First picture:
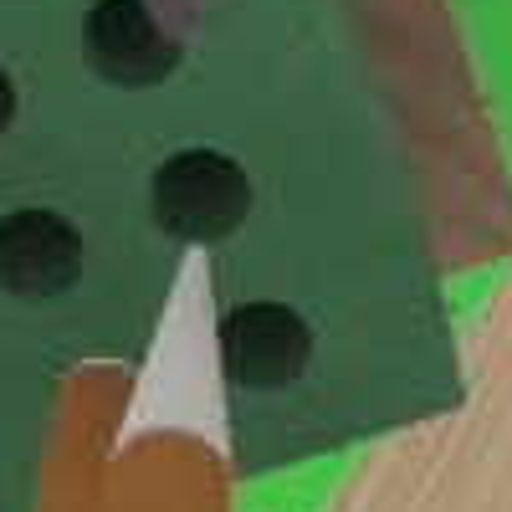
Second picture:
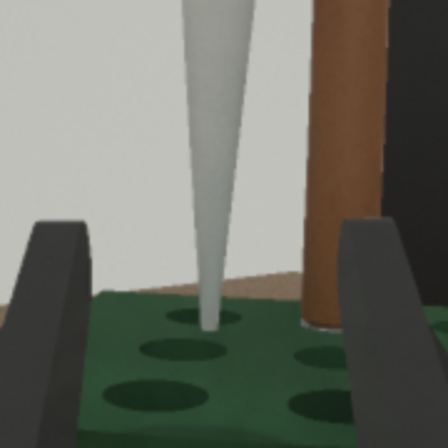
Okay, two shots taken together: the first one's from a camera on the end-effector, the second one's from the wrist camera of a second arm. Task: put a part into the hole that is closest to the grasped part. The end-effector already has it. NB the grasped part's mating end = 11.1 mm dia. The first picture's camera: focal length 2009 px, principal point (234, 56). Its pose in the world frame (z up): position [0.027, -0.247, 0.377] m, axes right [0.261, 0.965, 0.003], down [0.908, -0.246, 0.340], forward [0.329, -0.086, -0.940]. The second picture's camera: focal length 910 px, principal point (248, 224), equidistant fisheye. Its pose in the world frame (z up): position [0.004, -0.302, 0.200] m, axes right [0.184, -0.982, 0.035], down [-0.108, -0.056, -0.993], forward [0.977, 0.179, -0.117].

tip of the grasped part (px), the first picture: (196, 254)
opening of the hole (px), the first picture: (199, 196)
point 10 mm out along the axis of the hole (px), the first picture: (197, 234)
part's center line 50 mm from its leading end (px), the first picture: (171, 464)
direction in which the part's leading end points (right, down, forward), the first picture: [0.03, -0.28, 0.96]
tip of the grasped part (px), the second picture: (209, 328)
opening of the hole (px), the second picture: (183, 349)
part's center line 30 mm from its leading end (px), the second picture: (215, 105)
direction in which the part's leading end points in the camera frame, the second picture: [-0.03, 0.98, 0.19]
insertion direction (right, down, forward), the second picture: [-0.04, 0.99, 0.12]
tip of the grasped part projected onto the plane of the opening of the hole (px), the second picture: (209, 339)
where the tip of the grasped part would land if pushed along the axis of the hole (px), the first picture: (196, 248)
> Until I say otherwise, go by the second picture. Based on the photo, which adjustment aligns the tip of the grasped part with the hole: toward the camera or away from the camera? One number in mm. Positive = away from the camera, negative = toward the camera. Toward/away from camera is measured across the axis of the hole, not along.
-5.4
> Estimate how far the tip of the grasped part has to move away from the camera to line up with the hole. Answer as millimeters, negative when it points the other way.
-5.4
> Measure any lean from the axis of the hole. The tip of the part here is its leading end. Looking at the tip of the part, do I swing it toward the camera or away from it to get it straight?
Toward
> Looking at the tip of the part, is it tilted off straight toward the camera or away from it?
Away
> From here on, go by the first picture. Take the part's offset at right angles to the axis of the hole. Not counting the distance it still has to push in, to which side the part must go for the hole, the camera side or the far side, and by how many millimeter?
To the camera side, 6.4 mm.
